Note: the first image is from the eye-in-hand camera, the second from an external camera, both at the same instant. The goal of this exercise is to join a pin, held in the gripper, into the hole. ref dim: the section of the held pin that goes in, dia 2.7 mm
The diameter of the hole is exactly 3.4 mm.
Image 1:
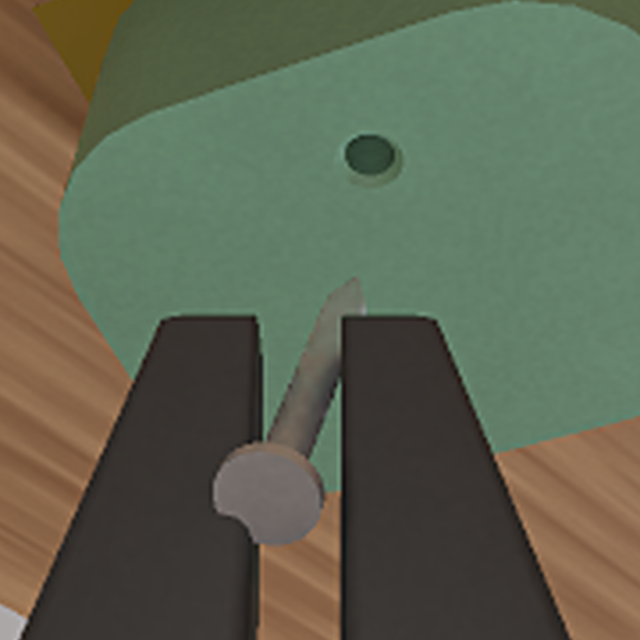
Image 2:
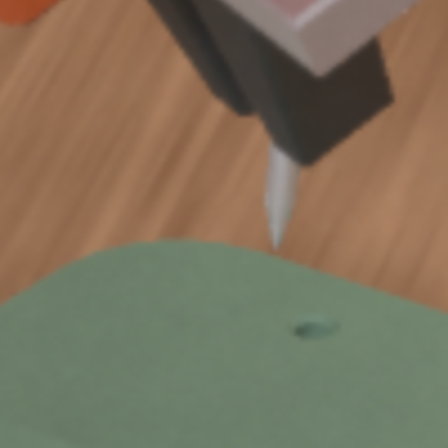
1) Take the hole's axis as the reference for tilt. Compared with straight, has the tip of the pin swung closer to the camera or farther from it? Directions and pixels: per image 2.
closer
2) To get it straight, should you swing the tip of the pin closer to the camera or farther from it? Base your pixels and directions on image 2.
farther
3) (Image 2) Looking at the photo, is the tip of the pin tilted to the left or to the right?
To the left.
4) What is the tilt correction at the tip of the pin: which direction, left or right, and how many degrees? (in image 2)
Right, 6°
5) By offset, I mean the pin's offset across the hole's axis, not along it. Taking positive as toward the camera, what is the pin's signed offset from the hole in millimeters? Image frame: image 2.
+2 mm
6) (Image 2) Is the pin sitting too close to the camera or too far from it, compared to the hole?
Too close
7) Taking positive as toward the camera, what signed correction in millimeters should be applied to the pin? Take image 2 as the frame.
-2 mm
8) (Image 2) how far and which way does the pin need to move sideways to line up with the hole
3 mm right
